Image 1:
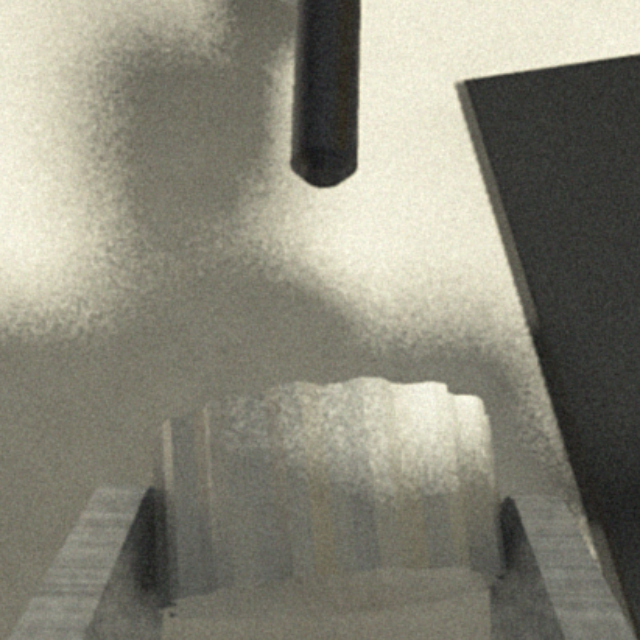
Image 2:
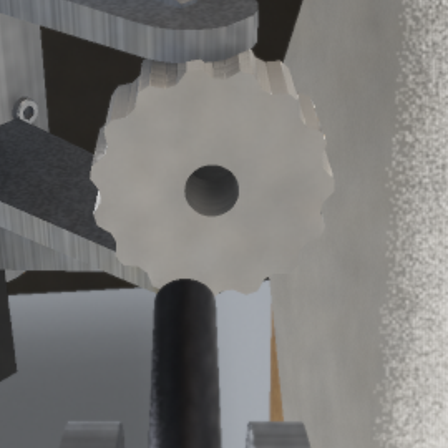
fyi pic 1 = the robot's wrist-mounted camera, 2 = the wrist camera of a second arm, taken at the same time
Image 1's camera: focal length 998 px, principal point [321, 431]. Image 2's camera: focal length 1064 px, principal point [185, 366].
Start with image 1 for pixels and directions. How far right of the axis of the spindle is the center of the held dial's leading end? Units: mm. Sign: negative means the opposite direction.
0.4
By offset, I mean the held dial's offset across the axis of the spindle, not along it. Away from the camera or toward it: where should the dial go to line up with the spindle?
Toward it
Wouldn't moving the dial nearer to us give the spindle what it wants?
Yes
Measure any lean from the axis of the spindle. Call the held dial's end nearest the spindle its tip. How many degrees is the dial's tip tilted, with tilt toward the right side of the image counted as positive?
-7°
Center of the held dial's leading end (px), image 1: [320, 435]
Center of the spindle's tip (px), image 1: [323, 178]
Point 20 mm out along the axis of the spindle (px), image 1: [317, 384]
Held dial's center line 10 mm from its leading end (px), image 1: [330, 547]
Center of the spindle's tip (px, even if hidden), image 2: [185, 297]
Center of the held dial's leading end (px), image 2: [211, 191]
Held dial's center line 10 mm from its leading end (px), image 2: [210, 162]
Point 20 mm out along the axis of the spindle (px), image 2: [185, 202]
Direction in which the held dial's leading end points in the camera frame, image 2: [-0.01, 0.51, -0.86]
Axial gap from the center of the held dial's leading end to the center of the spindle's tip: 23.6 mm
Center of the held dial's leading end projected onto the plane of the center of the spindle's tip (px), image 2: [216, 300]
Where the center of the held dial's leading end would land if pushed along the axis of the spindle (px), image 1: [327, 196]
